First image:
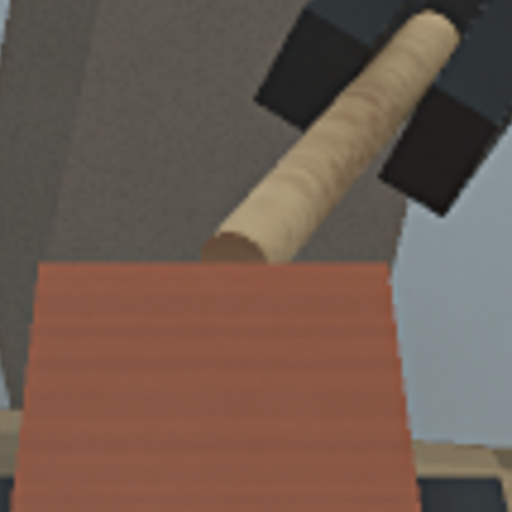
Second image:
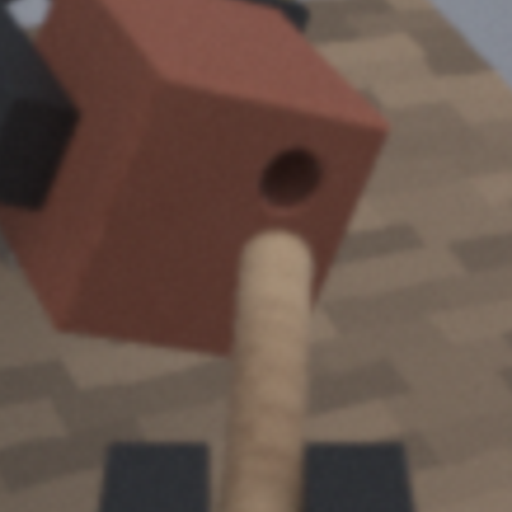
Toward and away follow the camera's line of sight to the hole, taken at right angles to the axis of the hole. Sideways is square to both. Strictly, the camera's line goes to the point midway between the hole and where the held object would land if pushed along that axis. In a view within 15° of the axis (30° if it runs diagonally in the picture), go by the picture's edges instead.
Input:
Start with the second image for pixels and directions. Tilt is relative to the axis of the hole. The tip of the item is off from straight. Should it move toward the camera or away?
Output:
toward
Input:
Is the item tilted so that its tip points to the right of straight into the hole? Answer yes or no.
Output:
yes
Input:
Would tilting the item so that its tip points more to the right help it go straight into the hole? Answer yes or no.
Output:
no
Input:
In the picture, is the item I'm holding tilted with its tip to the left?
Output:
No
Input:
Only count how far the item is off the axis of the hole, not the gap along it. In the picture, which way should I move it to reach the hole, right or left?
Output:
right
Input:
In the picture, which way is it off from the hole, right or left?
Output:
left
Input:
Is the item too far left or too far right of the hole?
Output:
left
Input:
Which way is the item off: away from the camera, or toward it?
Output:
toward
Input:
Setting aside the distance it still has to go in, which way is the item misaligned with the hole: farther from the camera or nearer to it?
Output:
Nearer
